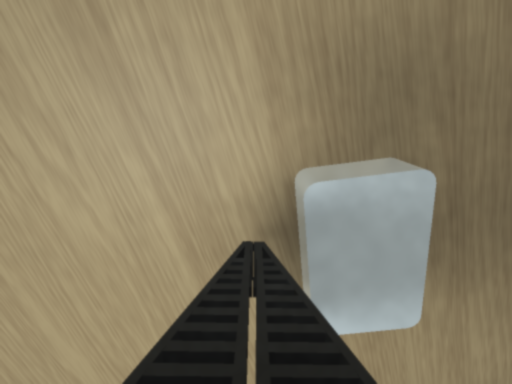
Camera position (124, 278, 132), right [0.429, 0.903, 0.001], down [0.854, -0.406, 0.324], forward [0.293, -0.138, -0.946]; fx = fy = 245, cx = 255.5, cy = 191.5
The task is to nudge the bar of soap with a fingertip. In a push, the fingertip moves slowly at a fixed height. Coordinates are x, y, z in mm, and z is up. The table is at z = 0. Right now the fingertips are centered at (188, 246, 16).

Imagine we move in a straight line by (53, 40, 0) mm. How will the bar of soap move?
It slides, and turns counterclockwise by about 35° (seen from above).
